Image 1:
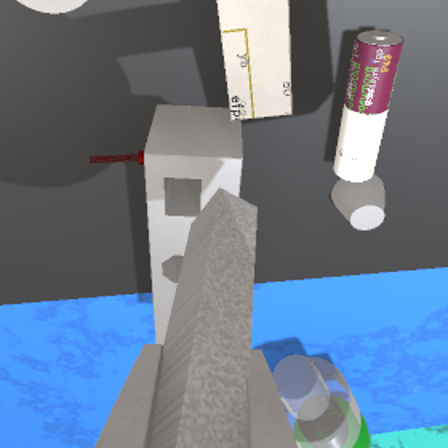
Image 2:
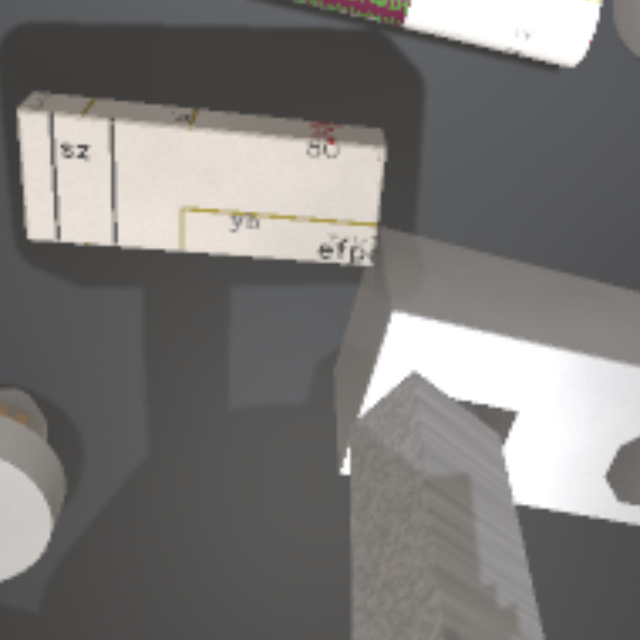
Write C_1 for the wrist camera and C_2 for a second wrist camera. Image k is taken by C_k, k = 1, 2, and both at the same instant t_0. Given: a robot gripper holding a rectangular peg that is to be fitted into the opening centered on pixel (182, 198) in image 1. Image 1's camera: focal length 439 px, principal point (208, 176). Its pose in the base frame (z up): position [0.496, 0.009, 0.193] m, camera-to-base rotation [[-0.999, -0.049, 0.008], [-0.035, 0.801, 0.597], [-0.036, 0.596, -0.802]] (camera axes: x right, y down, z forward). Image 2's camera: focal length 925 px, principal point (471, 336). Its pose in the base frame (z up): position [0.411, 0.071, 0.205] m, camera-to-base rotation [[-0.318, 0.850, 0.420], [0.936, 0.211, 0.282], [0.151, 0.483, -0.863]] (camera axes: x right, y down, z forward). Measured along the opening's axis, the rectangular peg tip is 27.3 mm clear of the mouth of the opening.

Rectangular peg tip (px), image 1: (223, 216)
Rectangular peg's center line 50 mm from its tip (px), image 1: (204, 344)
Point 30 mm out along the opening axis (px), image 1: (176, 250)
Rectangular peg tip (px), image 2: (426, 430)
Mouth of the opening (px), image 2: (459, 432)
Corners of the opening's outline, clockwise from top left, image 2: (422, 391), (518, 411), (493, 470), (400, 453)
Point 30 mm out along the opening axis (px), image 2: (483, 530)
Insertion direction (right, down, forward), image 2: [-0.15, -0.48, 0.86]
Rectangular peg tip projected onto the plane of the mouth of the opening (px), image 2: (410, 349)
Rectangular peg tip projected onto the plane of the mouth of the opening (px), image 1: (223, 170)

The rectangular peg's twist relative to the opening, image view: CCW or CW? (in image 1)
CW

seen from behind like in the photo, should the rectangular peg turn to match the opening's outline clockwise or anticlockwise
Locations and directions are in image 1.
anticlockwise

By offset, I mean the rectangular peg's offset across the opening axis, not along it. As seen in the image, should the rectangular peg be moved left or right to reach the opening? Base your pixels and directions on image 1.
Left

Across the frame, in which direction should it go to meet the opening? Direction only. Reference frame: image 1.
left

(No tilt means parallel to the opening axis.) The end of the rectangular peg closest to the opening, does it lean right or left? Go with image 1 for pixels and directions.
It leans right.

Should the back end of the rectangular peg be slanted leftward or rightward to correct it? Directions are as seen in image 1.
It should be slanted rightward.

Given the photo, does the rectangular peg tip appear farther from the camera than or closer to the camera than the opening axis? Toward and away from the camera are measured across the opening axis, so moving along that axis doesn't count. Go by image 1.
Closer

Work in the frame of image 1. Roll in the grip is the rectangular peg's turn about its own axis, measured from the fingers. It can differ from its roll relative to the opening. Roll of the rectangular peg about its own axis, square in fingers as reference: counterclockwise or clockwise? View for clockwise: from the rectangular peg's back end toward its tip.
Clockwise

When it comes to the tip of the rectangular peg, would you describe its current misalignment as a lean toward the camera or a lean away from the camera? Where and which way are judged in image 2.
Toward

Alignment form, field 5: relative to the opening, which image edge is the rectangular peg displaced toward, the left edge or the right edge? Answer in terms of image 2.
Left edge

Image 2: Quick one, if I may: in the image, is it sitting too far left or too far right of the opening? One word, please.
left
